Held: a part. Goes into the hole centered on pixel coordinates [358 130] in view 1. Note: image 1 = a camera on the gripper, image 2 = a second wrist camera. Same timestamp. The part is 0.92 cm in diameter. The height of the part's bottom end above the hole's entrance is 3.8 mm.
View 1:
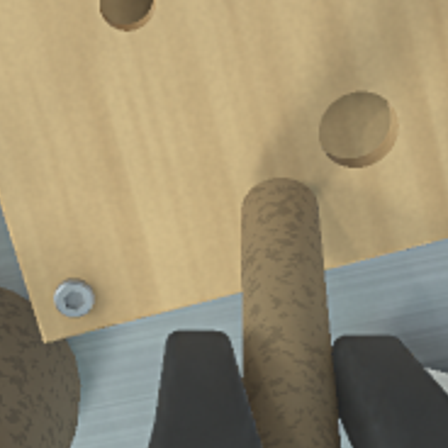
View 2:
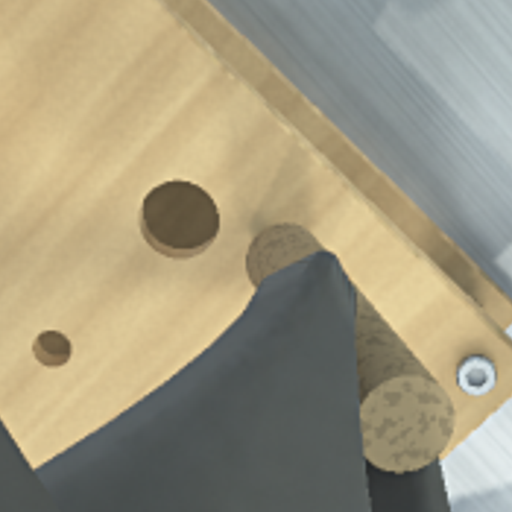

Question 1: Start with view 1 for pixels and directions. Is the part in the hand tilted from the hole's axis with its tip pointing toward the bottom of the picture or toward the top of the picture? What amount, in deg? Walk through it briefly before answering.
Tip at [279, 210]
30 mm back along its center line: [287, 358]
If it were straight, that would be at [326, 305]
The difference has a component of 57.6 px toward the bottom of the picture
At about 9.06 px/mm, that's 57.6 / 9.06 = 6.4 mm
Its back end leans asin(6.4 / 30) = 12° that way, so its tip points toward the top of the picture
Final answer: Up, 12°
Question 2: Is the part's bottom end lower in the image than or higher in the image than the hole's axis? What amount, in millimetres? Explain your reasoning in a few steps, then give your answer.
Tip at [279, 210], hole at [358, 130]
Gap along the axis ≈ 3.8 mm
Pushed straight in, it lands at [274, 201]
Its miss has a component of 71.9 px toward the bottom of the picture
Scale that way ≈ 7.91 px/mm
Offset = 71.9 / 7.91 = 9.1 mm
Final answer: Lower, 9.1 mm
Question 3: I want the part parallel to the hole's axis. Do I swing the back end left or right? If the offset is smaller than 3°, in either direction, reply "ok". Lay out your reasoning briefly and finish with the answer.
Tip at [279, 210]
30 mm back along its center line: [287, 358]
If it were straight, that would be at [326, 305]
The difference has a component of 33.2 px left
At about 9.89 px/mm, that's 33.2 / 9.89 = 3.4 mm
Its back end leans asin(3.4 / 30) = 7° that way, so its tip points right
Final answer: Right
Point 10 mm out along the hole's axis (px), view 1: [377, 153]
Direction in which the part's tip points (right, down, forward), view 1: [0.15, -0.54, 0.83]
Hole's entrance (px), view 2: [179, 220]
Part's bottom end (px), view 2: [284, 261]
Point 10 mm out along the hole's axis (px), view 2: [170, 243]
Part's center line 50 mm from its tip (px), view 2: [397, 413]
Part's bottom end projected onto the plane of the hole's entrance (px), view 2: [285, 252]
